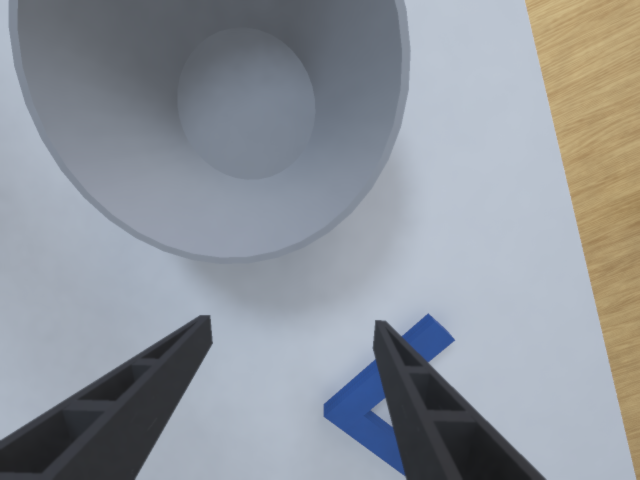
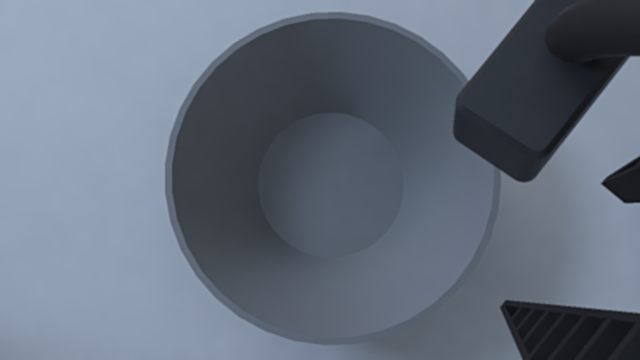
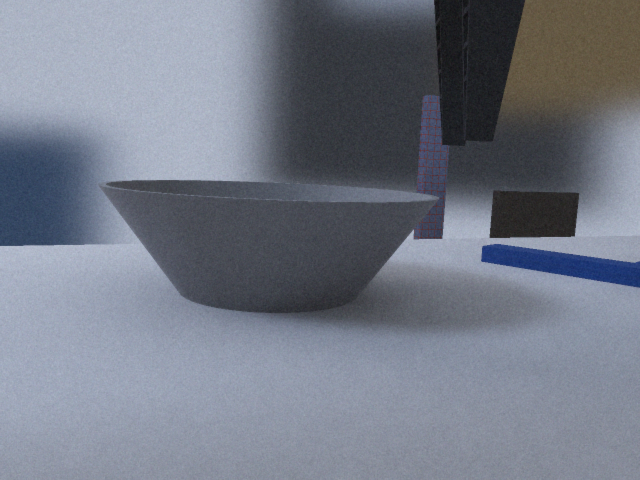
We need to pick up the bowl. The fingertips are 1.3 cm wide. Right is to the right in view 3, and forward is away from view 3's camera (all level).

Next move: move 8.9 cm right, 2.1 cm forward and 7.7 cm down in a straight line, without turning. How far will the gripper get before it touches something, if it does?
About 10.9 cm
